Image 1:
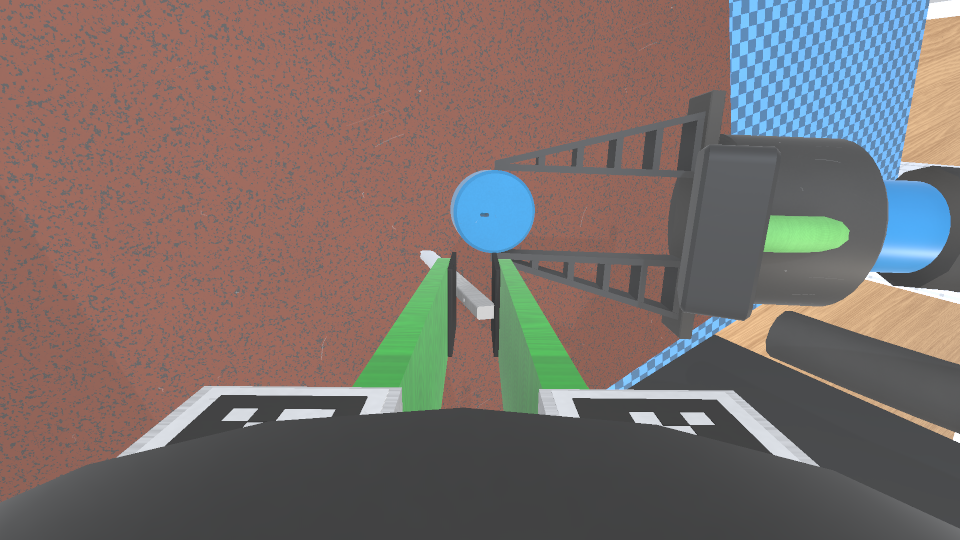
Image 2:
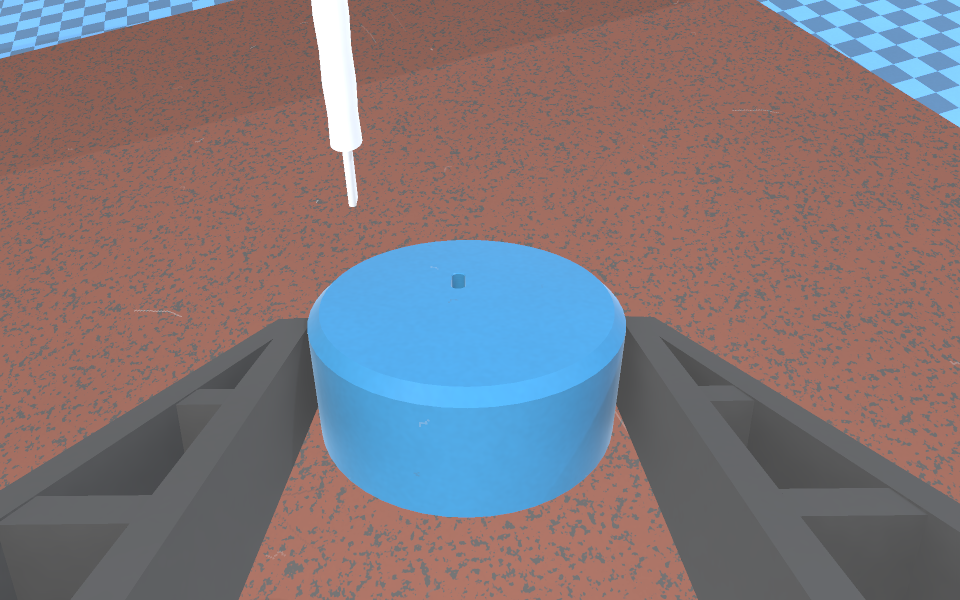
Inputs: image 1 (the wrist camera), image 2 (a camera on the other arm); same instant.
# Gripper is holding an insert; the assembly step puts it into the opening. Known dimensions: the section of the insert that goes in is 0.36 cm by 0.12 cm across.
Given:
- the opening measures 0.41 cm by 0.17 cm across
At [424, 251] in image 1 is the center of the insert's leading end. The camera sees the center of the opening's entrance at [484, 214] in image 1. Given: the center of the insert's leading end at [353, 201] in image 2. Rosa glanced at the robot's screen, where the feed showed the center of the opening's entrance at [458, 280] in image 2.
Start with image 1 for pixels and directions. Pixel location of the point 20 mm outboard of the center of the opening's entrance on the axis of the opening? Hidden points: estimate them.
[492, 220]

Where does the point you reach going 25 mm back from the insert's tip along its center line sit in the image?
[435, 262]

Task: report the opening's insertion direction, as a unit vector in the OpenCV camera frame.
[-0.15, -0.22, 0.96]

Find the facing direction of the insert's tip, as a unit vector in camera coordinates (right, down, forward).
[-0.29, -0.21, 0.93]

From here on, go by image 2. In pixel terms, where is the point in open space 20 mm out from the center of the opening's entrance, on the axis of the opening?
[456, 118]

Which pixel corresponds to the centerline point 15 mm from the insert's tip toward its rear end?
[342, 110]

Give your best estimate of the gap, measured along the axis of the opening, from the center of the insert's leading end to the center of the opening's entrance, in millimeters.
0.4 mm

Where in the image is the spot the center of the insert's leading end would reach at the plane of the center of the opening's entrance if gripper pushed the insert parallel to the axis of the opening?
[353, 204]

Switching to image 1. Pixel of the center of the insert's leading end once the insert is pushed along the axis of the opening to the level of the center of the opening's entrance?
[424, 251]

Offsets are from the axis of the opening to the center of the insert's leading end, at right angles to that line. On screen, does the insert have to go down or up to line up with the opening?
Up

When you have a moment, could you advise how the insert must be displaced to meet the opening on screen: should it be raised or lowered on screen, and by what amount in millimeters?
Raised, 15.9 mm

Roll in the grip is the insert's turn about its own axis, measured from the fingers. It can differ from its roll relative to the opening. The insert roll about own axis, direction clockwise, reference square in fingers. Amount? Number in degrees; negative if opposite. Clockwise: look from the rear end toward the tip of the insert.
0

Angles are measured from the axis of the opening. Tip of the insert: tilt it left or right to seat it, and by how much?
Right by 8°

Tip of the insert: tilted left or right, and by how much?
Left by 8°

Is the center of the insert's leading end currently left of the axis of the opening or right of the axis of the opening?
left

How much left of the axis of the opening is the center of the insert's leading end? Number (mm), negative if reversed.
27.2
